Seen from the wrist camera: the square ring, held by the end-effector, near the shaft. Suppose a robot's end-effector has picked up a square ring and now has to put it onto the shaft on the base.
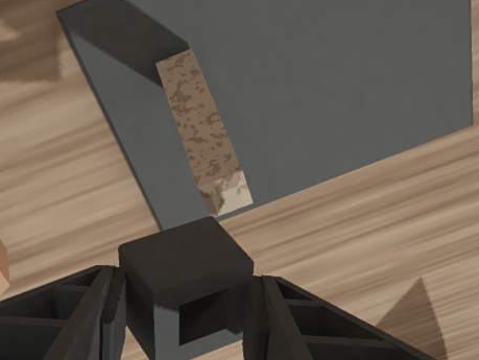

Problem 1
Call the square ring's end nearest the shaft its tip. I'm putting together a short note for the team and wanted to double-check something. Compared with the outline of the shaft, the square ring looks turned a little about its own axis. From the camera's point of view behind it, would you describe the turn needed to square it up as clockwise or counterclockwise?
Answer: Counterclockwise
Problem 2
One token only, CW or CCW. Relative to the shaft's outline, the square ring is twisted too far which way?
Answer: CW
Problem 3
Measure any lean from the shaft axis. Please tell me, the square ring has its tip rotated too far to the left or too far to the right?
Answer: Too far to the left.
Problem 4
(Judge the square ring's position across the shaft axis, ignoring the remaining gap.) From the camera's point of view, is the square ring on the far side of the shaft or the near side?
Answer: The far side
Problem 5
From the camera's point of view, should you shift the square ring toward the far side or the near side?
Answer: The near side
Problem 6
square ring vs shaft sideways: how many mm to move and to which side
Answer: 11.0 mm, right
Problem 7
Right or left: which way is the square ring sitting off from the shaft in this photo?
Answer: left
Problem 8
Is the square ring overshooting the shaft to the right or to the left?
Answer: left
